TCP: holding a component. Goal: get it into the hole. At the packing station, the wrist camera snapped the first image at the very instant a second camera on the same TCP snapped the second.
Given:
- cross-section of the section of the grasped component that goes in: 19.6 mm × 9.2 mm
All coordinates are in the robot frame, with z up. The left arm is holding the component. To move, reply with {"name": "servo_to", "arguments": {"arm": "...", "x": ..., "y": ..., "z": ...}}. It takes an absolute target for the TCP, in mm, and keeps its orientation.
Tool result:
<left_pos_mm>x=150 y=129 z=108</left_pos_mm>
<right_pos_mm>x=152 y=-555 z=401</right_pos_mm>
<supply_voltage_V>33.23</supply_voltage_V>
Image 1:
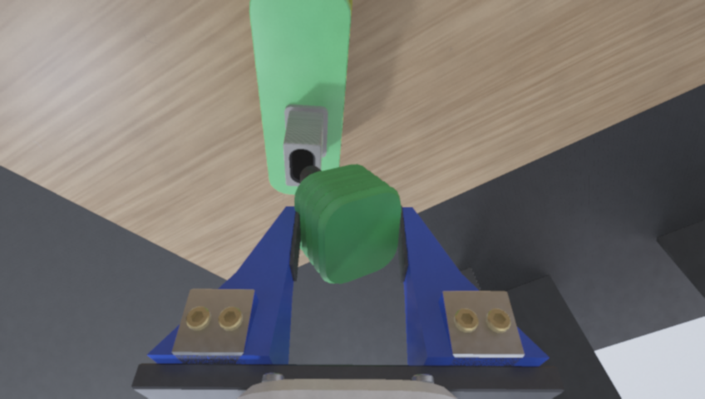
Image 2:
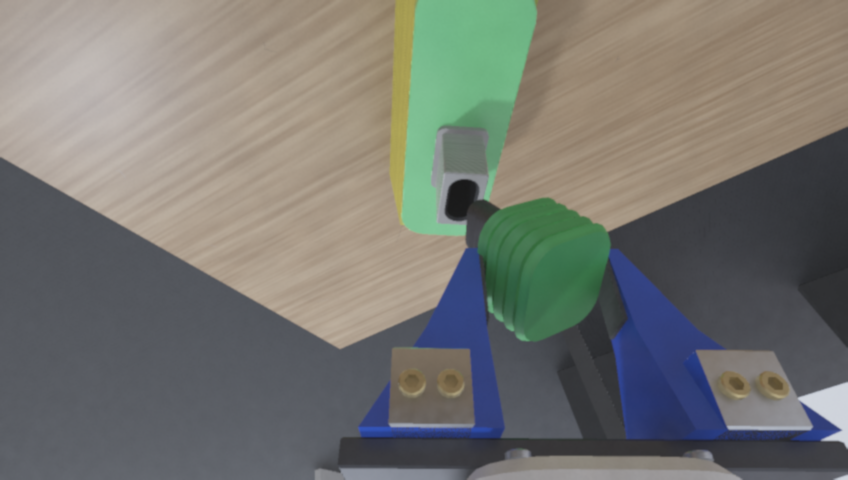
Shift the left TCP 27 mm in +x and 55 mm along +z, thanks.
{"name": "servo_to", "arguments": {"arm": "left", "x": 177, "y": 129, "z": 163}}

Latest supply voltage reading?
33.23 V
